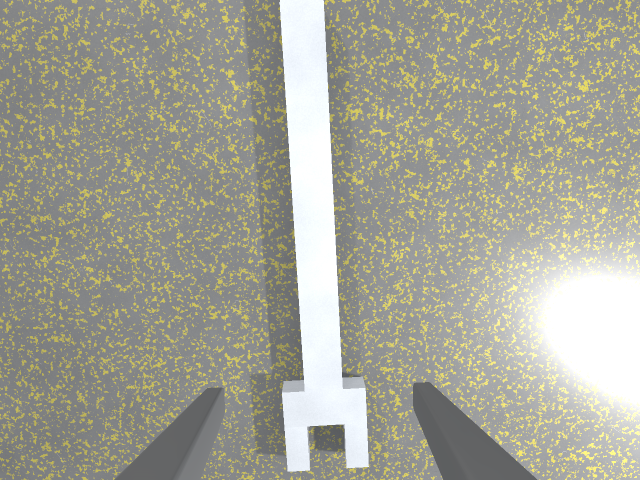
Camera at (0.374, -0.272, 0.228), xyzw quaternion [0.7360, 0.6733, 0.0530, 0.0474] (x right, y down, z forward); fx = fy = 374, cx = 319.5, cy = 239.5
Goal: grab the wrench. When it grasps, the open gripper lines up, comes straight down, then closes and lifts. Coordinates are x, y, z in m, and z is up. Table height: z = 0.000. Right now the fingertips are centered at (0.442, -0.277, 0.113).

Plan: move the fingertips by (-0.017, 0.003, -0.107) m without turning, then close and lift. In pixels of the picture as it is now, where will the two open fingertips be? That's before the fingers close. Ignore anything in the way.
(268, 272) and (370, 270)

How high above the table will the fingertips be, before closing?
0.006 m

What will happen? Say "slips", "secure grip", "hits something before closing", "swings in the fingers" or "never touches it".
secure grip

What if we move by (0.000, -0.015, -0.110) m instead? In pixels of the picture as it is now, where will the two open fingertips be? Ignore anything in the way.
(242, 301) and (342, 299)
